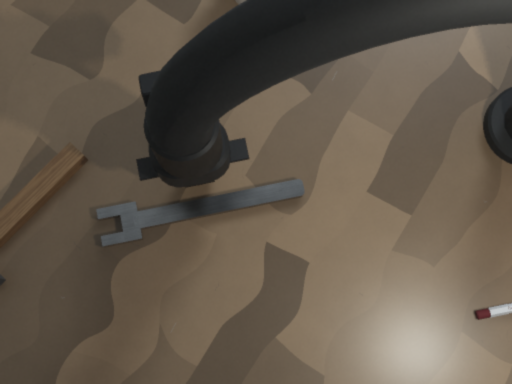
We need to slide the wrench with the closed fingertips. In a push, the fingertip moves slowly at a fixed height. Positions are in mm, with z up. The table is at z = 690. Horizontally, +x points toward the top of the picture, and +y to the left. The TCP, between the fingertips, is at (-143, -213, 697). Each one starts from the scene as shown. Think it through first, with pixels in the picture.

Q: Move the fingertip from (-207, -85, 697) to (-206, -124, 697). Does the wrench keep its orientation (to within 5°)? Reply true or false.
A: Center of mass: (193, 209)
Path: (79, 234) to (115, 233)
Looking along the push, its line passes 24 mm right of the center of mass.
The fingertip meets that side 44° from head-on, so it slides along it, and the force ends up near the center of mass.
Answer: true

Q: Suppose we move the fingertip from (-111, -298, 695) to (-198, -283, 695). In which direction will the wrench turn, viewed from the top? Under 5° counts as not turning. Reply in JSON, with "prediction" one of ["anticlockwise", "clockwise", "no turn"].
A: Center of mass: (193, 209)
Path: (276, 148) to (263, 226)
Looking along the push, its line passes 78 mm left of the center of mass.
Pushing on the left turns it clockwise.
Answer: {"prediction": "clockwise"}

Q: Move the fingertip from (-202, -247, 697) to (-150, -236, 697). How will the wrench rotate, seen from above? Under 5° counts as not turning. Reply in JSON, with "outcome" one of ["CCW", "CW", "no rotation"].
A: Center of mass: (193, 209)
Path: (229, 230) to (219, 182)
Looking along the push, its line passes 34 mm right of the center of mass.
Pushing on the right turns it counterclockwise.
Answer: {"outcome": "CCW"}
